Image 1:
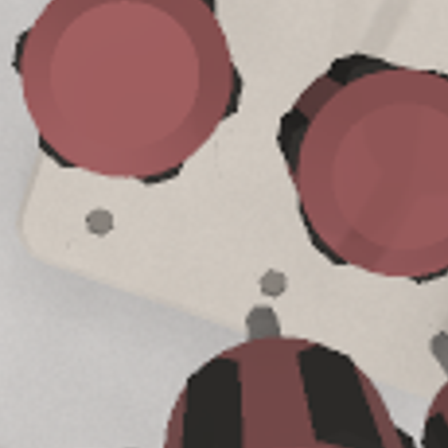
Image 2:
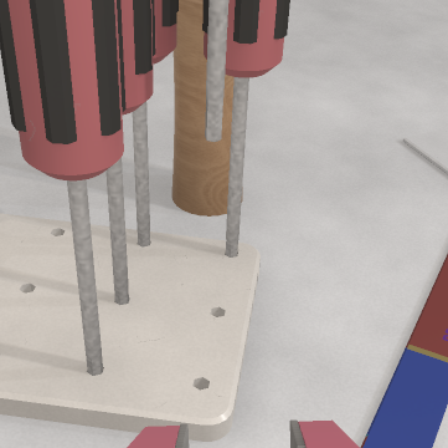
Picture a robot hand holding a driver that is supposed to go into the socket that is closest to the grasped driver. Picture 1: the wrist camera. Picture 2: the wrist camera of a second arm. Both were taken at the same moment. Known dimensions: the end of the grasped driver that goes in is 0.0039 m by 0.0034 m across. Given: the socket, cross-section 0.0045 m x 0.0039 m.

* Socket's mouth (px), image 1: [273, 283]
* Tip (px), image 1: [262, 318]
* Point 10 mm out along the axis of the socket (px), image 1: [275, 293]
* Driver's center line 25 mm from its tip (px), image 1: [267, 358]
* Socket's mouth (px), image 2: [217, 312]
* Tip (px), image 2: [213, 138]
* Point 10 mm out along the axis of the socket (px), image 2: [219, 283]
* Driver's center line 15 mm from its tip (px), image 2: [215, 73]
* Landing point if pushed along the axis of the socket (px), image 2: [206, 320]
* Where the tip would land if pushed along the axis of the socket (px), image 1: [253, 259]

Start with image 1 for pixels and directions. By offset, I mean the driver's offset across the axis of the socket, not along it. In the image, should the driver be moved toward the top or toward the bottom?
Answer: Bottom

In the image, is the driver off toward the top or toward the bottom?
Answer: Top

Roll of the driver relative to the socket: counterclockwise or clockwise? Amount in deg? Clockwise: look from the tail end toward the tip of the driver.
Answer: Hard to tell from this view: probably between 5° clockwise and 25° counterclockwise. A closer look or another angle would help.

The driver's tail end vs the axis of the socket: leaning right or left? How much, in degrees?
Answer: 0°

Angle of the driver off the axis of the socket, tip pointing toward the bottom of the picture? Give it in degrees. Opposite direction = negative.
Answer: 0

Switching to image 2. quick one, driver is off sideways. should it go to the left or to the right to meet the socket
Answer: to the right

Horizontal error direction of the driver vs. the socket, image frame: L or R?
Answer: L

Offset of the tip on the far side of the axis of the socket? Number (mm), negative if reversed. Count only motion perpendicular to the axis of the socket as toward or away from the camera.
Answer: -3.7

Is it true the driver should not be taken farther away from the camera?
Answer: No
